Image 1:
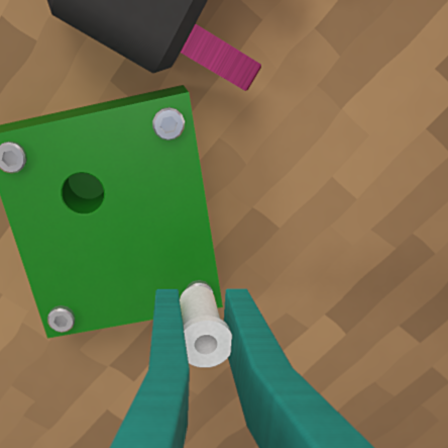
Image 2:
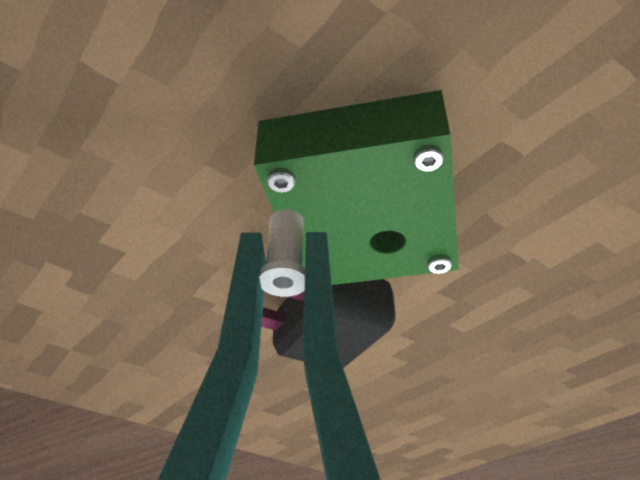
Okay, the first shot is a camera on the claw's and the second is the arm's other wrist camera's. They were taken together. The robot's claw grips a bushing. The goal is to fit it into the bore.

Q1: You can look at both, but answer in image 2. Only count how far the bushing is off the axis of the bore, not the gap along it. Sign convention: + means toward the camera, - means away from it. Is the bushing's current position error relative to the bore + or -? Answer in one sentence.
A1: The error is +.
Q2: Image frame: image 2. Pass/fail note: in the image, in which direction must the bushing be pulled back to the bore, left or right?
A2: Right
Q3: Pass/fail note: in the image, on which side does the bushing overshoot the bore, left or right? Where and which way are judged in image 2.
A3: Left
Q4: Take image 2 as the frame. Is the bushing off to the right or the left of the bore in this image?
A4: The left
